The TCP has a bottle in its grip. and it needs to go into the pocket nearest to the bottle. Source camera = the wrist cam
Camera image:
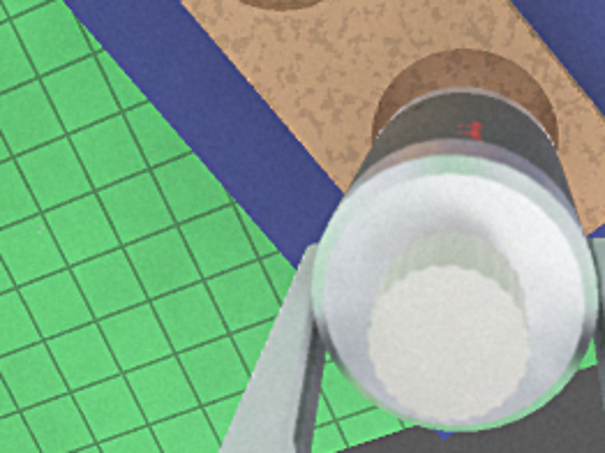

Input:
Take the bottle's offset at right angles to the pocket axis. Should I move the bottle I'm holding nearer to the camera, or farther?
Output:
I should move it nearer.
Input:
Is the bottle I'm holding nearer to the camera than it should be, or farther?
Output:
It's farther than it should be.
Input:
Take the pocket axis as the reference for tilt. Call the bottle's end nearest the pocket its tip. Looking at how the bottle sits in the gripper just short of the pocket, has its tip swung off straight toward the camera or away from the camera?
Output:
Its tip has swung 4.3° away from the camera.
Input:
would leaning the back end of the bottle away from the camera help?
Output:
yes
